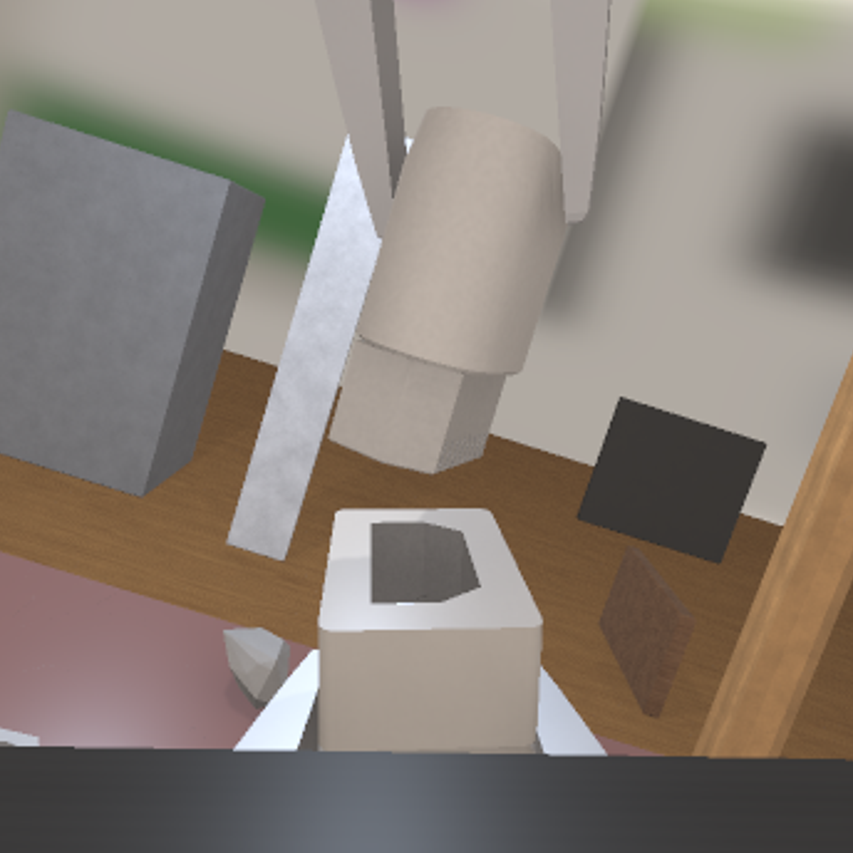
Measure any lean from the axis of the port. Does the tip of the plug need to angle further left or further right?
Further right
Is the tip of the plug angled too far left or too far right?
Too far left
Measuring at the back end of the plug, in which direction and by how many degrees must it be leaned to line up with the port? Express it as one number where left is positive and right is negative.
+15°
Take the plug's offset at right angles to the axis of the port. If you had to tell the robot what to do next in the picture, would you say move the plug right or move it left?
I'd say move it right.
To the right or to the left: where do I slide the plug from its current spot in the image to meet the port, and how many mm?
To the right, 0.9 mm
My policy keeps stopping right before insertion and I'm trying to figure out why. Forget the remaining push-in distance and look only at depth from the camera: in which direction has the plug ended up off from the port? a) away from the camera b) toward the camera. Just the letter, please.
a
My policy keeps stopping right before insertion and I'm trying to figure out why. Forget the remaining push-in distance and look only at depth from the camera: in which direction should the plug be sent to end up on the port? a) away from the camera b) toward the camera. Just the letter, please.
b
